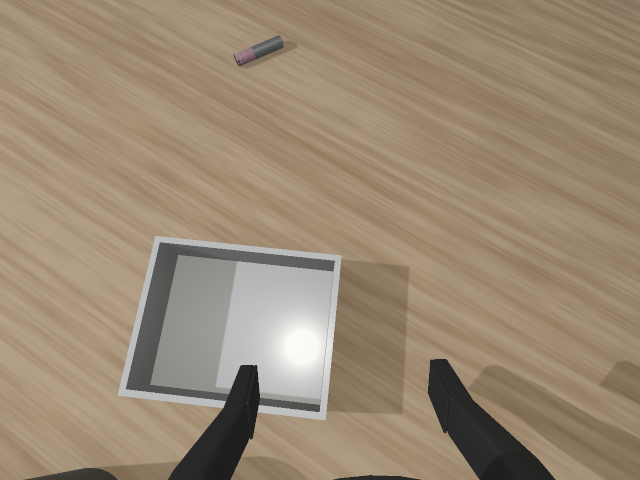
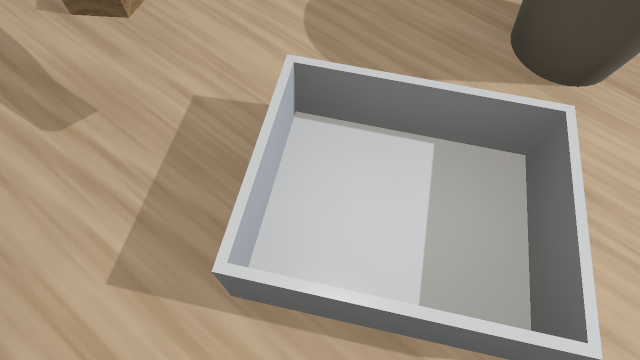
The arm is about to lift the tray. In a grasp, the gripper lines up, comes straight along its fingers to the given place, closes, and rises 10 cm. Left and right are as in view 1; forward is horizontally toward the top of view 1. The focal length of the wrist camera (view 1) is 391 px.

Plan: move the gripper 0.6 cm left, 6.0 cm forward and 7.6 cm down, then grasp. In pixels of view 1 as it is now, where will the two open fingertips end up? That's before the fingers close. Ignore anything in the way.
(271, 279) and (384, 276)

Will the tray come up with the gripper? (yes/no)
yes

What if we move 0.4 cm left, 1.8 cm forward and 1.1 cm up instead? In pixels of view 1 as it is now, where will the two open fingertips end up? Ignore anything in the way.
(248, 340) and (424, 334)

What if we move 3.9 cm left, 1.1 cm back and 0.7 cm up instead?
(162, 410) and (343, 404)
